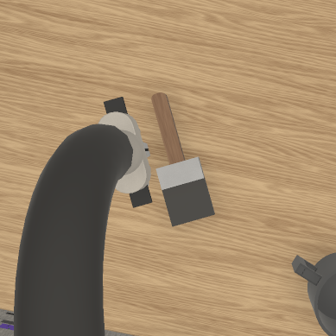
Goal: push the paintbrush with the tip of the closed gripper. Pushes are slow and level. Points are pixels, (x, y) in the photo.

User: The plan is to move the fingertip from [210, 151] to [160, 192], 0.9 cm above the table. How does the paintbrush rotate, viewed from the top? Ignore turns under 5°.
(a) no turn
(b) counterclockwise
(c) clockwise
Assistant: c
